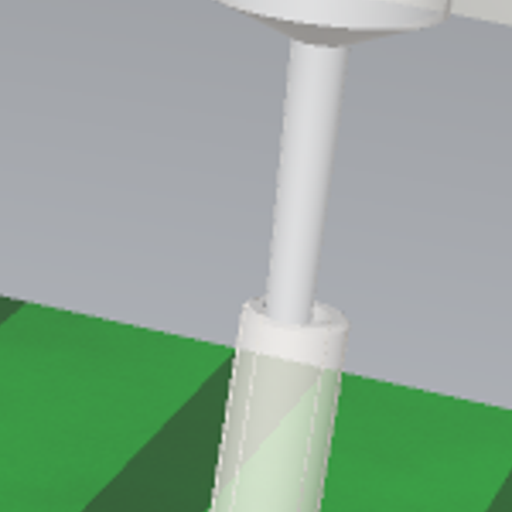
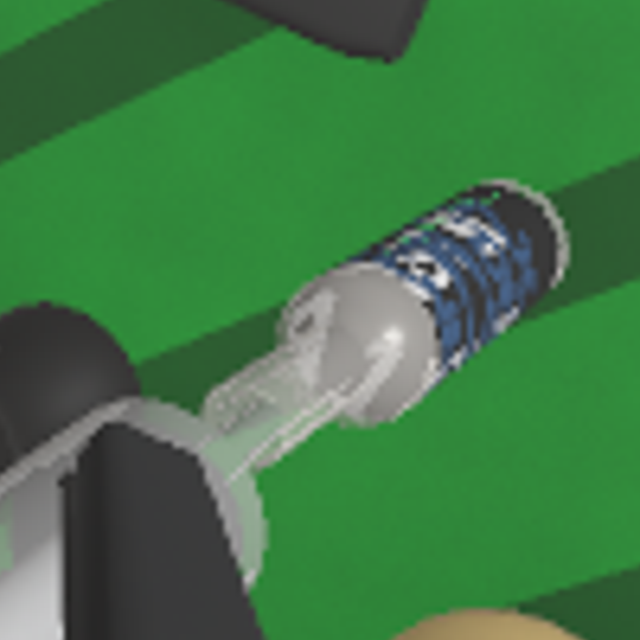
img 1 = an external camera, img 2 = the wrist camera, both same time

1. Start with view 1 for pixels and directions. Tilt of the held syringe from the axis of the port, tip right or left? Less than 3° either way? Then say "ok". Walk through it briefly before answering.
Tip at [288, 317]
20 mm back along its center line: [319, 57]
If it were straight, that would be at [329, 58]
The difference has a component of 10.7 px left
At about 13.61 px/mm, that's 10.7 / 13.61 = 0.8 mm
Its tail end leans asin(0.8 / 20) = 2° that way, so its tip points right
So: ok
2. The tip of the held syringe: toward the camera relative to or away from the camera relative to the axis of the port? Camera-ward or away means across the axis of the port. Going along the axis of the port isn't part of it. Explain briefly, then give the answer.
View 1: tip at [288, 317], port at [297, 310]
View 2: tip at [266, 419], port at [240, 428]
Let g be the gap along the axis, d the offset away from view 1's camera, and s the offset to the right in view 1
s ≈ -0.6 mm
In view 1 it looks -0.6 mm out along the axis: 0.96 g + 0.28 d = -0.6
In view 2 it looks -2.3 mm out along the axis: 0.47 g + 0.88 d - 0.03 s = -2.3
Solving: g = 0.2 mm, d = -2.7 mm
So: toward
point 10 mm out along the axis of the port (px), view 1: [317, 183]
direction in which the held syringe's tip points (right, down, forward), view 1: [-0.10, 0.97, 0.20]
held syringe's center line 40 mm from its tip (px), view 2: [64, 590]
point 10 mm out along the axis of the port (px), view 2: [193, 460]
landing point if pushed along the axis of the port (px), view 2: [267, 418]
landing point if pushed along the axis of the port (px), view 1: [287, 319]
